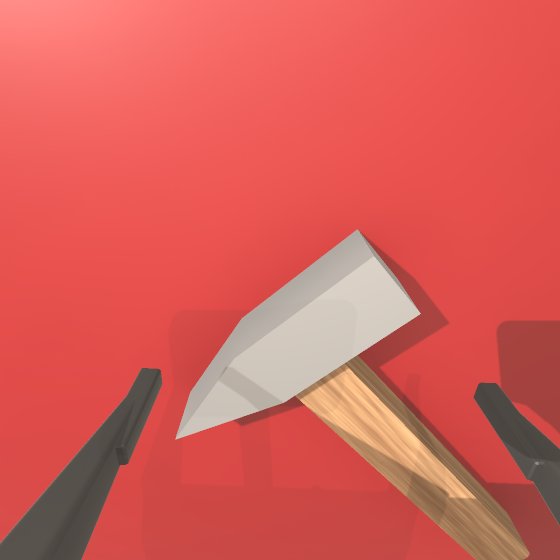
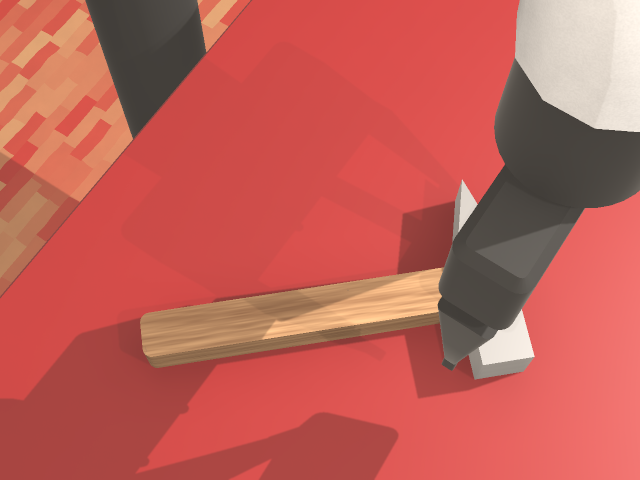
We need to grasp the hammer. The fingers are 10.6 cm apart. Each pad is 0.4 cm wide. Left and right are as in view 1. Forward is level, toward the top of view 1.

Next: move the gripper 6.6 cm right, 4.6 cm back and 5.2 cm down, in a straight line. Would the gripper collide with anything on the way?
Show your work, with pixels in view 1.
Path of the gripper's tip: (319, 383) to (432, 384)
Height above the table: 5.4 cm to 0.2 cm
After 4.3 cm, a finger hits the hammer at (243, 372).
Answer: Yes.

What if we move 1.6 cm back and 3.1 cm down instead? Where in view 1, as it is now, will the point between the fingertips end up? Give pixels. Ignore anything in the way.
(311, 363)

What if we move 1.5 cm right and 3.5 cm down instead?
(347, 326)

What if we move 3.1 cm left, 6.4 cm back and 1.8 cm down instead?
(241, 464)
